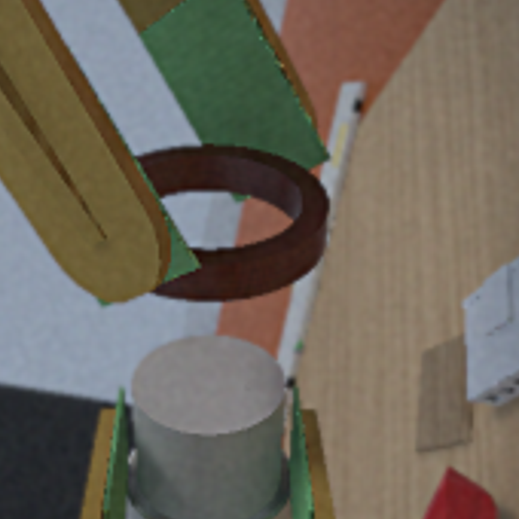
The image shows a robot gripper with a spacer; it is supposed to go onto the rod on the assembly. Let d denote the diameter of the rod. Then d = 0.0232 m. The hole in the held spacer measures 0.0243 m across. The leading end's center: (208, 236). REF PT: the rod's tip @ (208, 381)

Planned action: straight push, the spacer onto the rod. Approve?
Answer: Yes. It's lined up and straight, so push it straight on.
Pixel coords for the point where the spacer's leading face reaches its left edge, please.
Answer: (91, 235)
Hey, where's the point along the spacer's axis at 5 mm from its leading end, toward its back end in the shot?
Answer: (208, 203)
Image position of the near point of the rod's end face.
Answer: (208, 434)
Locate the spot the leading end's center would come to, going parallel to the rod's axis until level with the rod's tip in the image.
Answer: (209, 381)
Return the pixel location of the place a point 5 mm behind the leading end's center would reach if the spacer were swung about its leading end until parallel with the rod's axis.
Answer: (208, 203)
